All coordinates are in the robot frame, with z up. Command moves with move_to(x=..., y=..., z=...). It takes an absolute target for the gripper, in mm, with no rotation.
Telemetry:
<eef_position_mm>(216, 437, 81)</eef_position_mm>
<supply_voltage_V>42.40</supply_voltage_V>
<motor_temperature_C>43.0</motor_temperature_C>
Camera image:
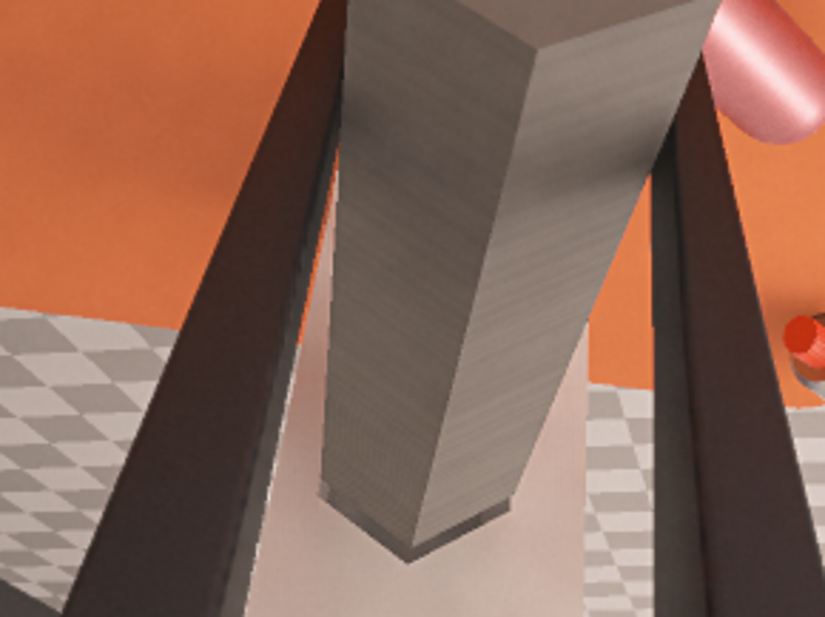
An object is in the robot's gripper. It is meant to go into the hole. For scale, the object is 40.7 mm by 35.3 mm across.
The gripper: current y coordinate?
437 mm
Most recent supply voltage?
42.40 V
